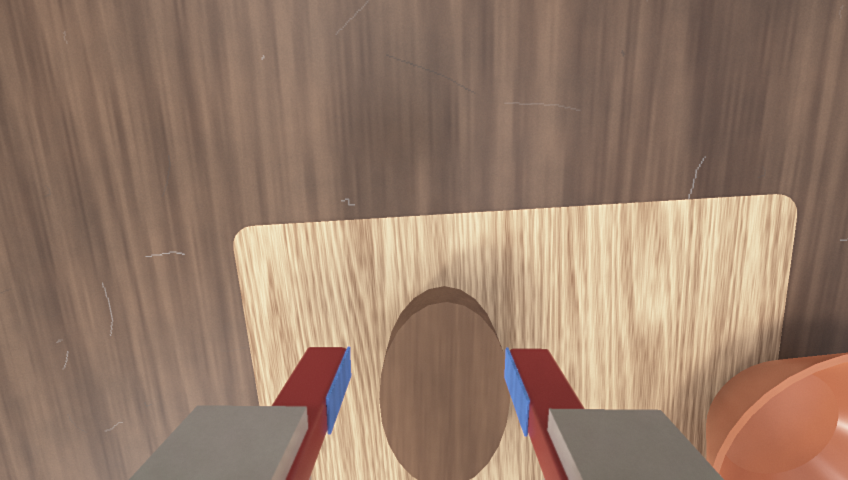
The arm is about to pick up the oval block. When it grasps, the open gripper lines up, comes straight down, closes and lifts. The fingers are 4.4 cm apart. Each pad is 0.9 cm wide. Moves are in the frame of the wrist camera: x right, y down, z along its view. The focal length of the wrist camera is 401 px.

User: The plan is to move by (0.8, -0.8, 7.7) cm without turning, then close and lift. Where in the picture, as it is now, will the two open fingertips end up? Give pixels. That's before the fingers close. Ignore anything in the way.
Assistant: (397, 295) and (489, 296)

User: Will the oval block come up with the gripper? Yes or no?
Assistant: No
